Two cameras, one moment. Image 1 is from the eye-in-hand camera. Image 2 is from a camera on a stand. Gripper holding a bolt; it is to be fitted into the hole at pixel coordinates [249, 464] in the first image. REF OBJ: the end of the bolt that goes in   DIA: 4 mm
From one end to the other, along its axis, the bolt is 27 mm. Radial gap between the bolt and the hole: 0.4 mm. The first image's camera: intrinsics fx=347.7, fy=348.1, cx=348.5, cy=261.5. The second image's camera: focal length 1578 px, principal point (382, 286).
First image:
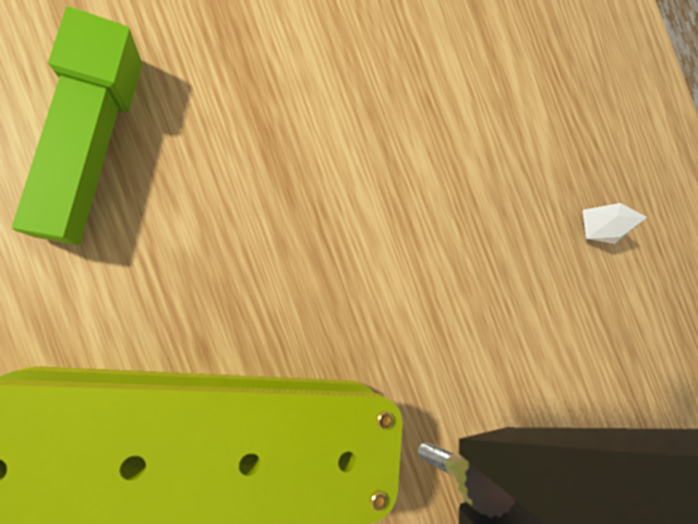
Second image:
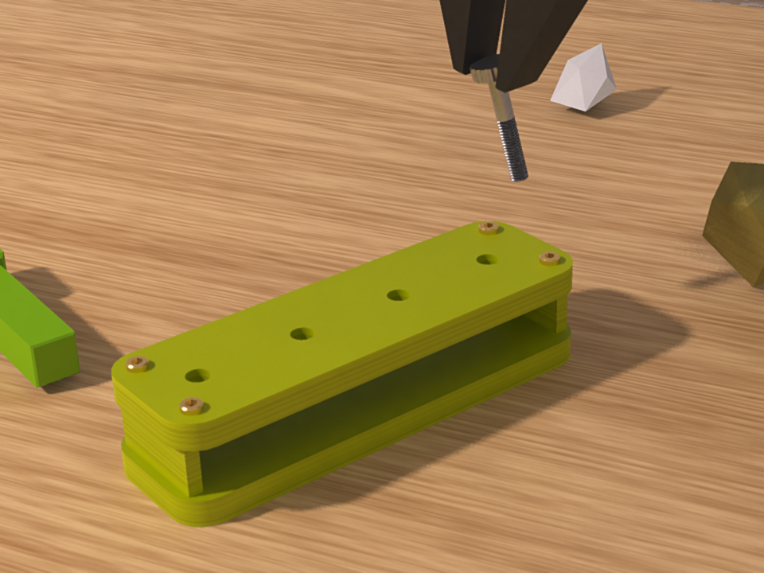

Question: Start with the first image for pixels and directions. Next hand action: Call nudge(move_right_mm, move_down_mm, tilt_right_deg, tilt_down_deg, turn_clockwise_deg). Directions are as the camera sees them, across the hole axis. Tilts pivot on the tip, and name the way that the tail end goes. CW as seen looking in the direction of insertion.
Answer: nudge(-39.1, 2.4, 7, 11, 0)
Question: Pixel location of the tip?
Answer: (426, 451)
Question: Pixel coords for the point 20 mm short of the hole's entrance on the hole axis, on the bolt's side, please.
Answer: (254, 513)
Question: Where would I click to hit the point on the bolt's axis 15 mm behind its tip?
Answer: (456, 466)
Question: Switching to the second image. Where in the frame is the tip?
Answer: (520, 178)
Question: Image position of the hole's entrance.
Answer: (398, 295)
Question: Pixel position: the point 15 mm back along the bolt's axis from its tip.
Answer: (504, 114)
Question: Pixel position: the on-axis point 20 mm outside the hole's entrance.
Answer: (396, 205)
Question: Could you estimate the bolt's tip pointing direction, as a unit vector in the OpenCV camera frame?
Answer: [0.25, 0.88, 0.40]
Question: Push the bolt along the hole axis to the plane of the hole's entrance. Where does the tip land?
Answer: (519, 228)
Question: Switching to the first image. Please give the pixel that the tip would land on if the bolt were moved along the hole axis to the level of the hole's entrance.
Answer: (402, 434)
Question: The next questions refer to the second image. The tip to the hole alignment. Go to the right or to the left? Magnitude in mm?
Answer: 25.4 mm left
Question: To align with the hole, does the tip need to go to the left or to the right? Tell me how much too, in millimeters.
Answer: 25.4 mm left
